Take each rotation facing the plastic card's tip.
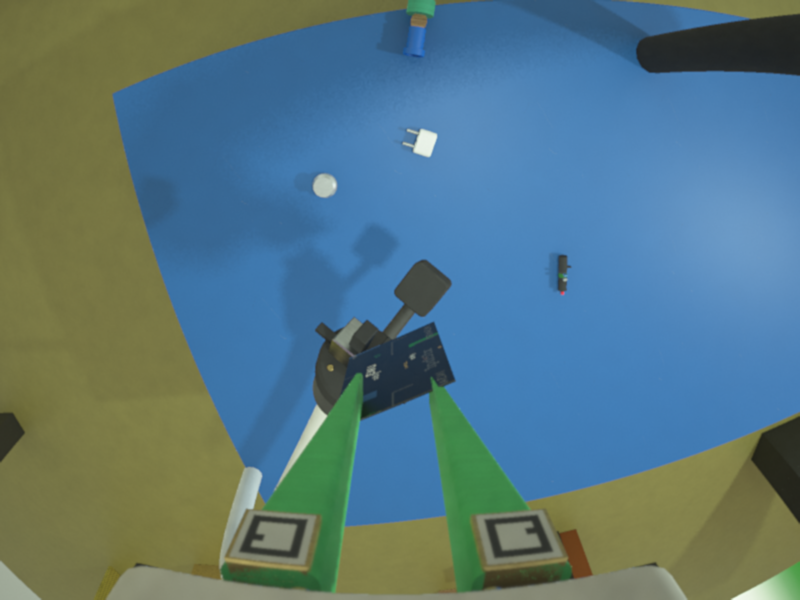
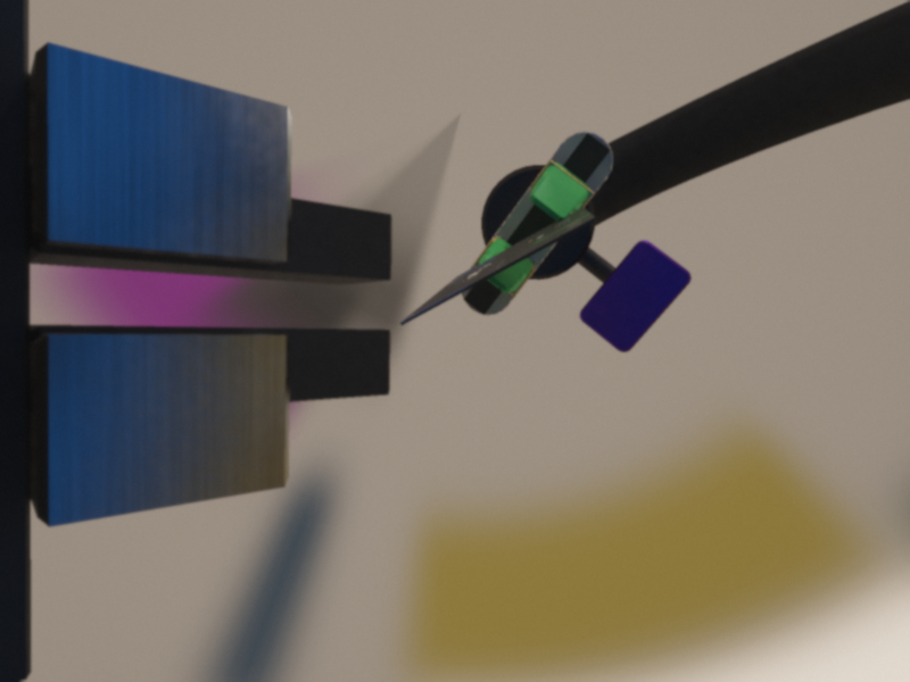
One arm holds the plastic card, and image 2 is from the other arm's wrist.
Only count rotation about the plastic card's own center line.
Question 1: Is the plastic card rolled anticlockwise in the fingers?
no
